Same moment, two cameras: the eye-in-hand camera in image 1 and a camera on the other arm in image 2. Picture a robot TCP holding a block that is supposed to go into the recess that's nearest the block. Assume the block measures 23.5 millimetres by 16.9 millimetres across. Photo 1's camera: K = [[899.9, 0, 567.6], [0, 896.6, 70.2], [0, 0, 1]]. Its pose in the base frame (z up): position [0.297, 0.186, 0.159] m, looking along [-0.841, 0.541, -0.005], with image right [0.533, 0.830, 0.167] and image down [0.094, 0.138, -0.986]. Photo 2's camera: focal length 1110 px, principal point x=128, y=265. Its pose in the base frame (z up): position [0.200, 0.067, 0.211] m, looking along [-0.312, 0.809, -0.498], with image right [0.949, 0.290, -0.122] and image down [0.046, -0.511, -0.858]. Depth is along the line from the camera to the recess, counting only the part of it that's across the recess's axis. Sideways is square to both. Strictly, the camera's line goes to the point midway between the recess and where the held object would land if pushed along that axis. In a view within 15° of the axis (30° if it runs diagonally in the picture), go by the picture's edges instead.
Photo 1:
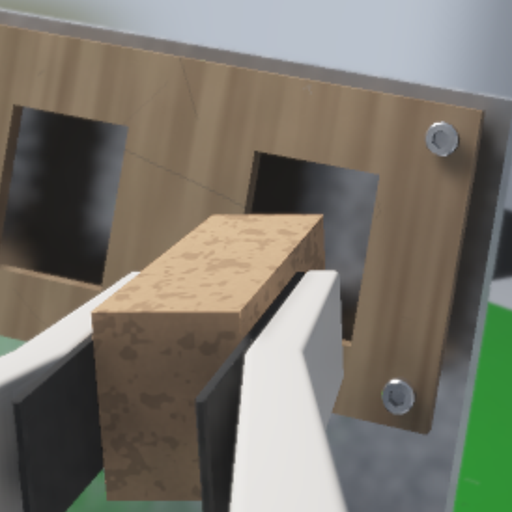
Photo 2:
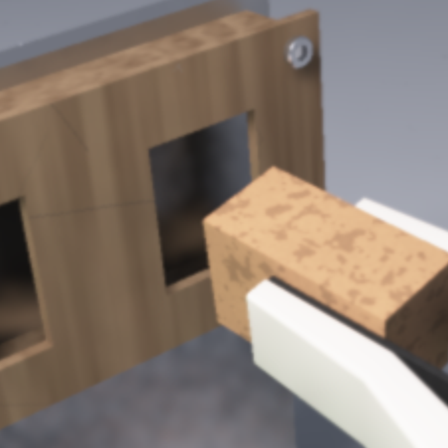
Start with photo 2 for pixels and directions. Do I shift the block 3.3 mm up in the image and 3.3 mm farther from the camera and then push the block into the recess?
No. That move goes the wrong way. Swing the block's tail end 13° closer to the camera, pivoting on its leading end. Roll it 9° clockwise, as seen from its tail end. Shift the block 3.3 mm up in the image and 3.3 mm closer to the camera. Then push it straight in.
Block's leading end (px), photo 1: x=271, y=288
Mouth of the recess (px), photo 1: x=302, y=247
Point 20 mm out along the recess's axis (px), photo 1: x=241, y=272
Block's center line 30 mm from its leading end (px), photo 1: x=192, y=383
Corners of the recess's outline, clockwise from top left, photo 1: x=254, y=150, x=379, y=174, x=350, y=346, x=226, y=319
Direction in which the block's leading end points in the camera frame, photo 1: [0.00, -0.15, 0.99]
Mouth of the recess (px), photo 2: x=209, y=203
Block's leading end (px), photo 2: x=244, y=245
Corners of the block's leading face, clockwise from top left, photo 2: x=202, y=220, x=273, y=166, x=281, y=268, x=217, y=321
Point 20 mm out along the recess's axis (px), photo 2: x=282, y=244
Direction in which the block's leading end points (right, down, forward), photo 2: [-0.67, -0.42, 0.61]
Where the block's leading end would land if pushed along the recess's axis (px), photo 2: x=212, y=226
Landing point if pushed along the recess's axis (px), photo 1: x=298, y=275

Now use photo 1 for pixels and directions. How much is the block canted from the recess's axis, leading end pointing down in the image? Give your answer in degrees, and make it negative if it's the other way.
-12

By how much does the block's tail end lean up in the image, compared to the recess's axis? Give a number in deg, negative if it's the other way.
-12
